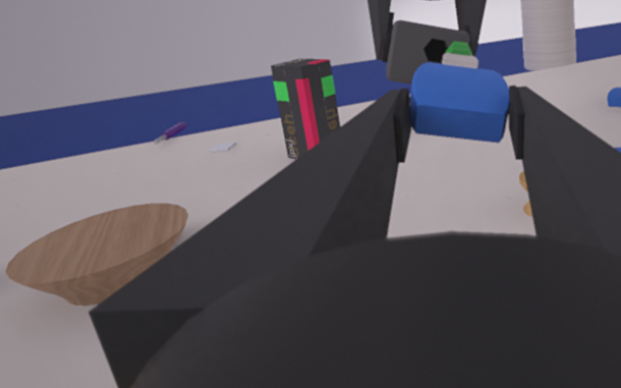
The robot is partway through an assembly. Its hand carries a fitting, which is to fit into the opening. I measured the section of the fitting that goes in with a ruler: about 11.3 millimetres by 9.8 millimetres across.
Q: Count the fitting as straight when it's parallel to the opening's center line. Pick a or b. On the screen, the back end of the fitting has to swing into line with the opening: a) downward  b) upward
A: b
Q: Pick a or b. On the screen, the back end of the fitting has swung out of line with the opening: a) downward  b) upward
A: a
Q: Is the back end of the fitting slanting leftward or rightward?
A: It slants leftward.
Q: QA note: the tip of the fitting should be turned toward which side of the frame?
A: Left
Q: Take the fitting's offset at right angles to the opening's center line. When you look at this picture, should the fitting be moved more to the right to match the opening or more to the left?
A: left
